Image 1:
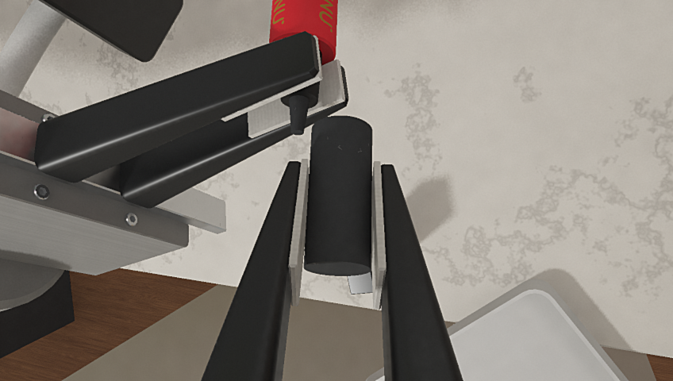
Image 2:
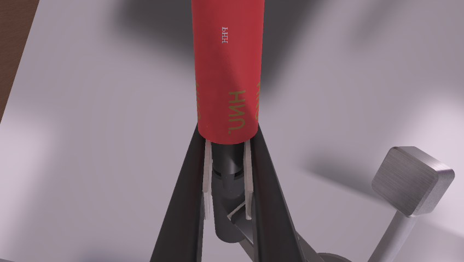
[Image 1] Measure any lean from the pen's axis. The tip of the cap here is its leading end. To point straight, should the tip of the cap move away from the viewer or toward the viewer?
toward
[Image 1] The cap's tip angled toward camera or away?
away
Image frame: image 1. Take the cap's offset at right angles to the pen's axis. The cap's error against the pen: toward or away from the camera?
Toward
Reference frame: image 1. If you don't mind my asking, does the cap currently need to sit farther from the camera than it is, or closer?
farther
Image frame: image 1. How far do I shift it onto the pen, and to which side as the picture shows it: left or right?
11.4 mm to the left
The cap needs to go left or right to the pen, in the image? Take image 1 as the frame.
Left
